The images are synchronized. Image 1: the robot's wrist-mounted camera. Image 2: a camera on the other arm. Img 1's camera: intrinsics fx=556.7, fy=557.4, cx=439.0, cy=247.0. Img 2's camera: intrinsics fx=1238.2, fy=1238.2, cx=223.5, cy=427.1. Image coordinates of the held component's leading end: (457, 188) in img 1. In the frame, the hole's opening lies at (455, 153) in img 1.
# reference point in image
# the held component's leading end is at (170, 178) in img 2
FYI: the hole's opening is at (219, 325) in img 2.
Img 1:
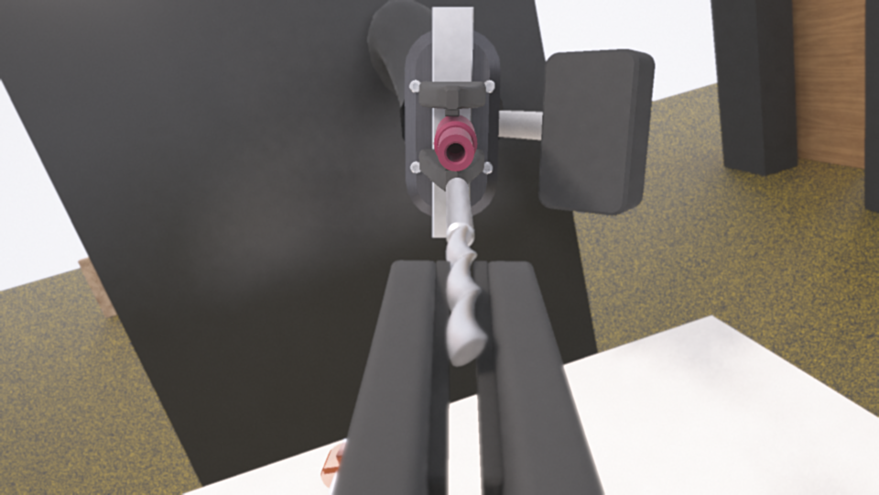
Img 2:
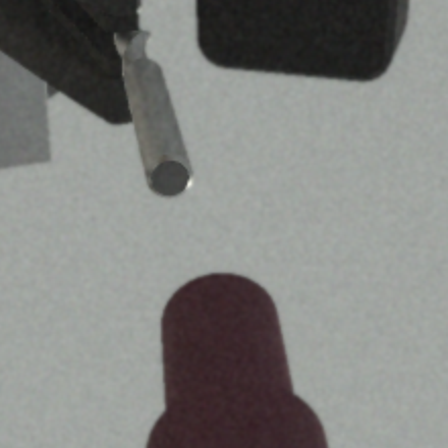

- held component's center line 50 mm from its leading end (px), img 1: (464, 304)
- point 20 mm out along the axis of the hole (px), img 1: (456, 167)
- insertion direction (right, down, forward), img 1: [0.02, -0.32, 0.95]
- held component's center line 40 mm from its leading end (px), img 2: (133, 38)
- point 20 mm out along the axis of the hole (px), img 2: (205, 212)
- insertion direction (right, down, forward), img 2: [0.07, 0.58, -0.81]
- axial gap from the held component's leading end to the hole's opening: 27.4 mm
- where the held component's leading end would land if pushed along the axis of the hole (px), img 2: (181, 324)
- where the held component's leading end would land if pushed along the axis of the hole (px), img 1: (456, 164)
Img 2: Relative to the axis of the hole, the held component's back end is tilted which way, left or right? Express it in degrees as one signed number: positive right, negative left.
-4
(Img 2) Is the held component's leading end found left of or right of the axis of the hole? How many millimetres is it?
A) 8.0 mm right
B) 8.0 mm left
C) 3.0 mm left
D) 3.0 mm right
C
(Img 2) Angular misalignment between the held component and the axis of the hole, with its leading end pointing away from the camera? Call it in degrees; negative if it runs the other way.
1
